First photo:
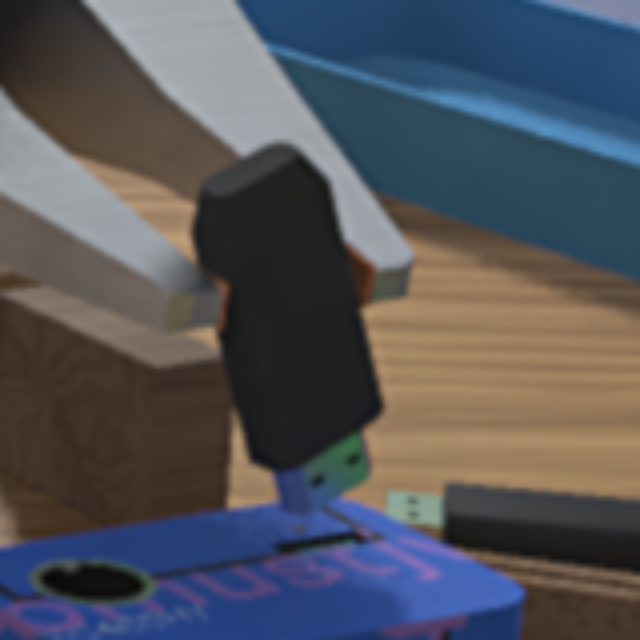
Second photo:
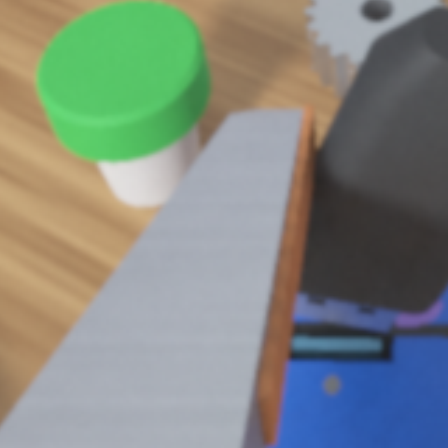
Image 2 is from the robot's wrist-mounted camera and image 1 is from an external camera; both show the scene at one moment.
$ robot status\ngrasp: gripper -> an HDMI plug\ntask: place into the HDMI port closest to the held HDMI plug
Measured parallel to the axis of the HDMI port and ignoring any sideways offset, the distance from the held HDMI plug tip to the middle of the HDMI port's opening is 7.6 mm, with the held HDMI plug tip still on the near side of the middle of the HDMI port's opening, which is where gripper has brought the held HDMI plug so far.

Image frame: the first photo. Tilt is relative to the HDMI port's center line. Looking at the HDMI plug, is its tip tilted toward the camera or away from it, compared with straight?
away

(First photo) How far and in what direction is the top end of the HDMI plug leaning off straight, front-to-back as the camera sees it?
14° toward the camera

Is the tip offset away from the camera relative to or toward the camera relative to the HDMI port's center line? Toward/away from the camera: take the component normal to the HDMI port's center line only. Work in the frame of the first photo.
toward

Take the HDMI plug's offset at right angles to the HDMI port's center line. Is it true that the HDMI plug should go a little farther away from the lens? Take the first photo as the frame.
Yes

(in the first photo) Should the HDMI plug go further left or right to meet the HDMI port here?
left

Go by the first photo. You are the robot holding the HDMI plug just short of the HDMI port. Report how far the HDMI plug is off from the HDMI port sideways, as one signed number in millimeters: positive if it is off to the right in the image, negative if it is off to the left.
+0.7 mm
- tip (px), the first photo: (331, 491)
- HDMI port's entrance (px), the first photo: (322, 543)
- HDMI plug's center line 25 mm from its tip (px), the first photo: (291, 333)
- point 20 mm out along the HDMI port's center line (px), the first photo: (333, 401)
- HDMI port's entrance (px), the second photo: (336, 341)
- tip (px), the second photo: (332, 304)
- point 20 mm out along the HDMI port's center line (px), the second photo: (324, 258)
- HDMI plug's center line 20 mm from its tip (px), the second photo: (386, 219)
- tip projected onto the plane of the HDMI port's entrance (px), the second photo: (336, 333)
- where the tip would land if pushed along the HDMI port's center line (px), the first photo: (327, 545)
